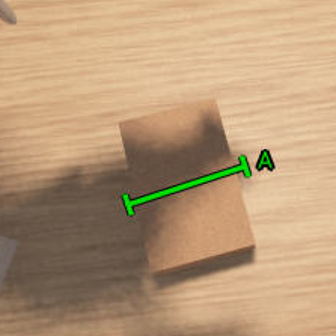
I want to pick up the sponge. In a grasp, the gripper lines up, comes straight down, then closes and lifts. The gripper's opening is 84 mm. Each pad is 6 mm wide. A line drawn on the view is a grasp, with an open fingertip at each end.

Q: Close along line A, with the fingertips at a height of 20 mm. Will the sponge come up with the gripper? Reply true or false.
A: true
